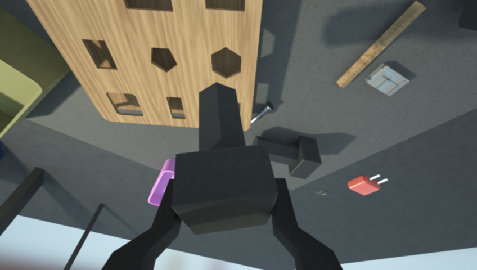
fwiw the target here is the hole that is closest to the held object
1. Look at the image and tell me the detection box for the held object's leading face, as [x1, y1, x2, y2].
[199, 82, 236, 113]
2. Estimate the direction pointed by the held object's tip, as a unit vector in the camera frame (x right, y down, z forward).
[-0.14, -0.77, 0.62]
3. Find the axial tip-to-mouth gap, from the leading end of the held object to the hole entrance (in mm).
44.4
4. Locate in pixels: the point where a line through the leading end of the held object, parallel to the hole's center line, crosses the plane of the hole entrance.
(226, 65)
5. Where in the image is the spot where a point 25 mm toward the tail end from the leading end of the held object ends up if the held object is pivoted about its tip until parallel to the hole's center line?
(212, 125)
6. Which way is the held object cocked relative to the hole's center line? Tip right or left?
left
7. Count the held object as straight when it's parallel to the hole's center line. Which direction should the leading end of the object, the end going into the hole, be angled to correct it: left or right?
right
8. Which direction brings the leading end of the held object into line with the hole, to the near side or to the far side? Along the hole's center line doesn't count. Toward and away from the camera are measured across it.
near side
